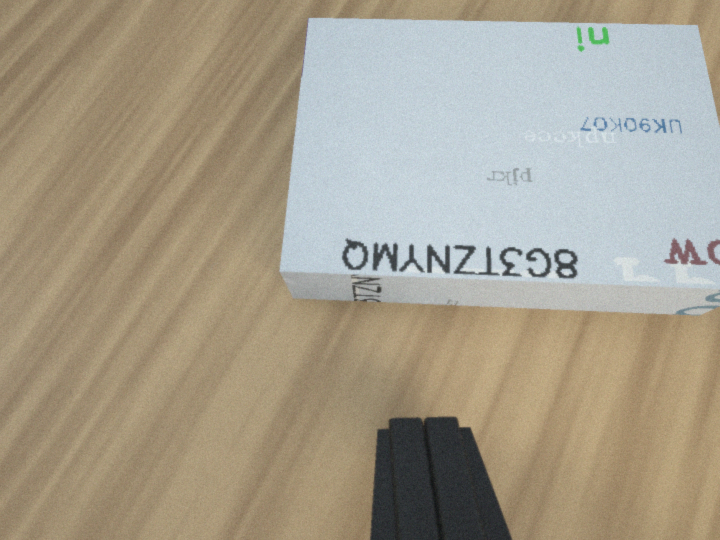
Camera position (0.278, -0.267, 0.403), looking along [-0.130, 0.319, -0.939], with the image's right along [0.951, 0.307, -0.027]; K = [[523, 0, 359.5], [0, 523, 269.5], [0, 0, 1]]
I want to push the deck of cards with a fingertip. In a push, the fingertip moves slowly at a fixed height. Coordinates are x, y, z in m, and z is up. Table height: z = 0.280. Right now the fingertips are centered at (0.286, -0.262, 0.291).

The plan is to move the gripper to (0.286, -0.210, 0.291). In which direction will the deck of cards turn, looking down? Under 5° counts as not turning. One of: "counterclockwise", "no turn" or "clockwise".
no turn
